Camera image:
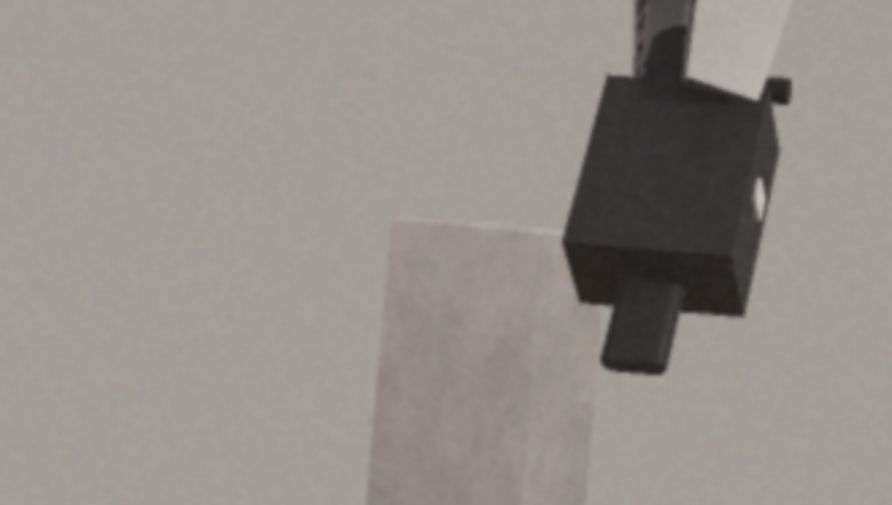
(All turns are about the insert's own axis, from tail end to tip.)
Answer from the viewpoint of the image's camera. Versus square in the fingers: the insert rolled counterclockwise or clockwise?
Counterclockwise

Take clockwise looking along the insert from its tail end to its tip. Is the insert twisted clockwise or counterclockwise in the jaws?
Clockwise

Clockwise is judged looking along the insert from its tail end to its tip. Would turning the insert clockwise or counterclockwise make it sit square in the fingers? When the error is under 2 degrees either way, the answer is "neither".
Counterclockwise

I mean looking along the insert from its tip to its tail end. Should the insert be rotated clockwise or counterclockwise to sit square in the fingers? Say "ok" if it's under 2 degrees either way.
Clockwise
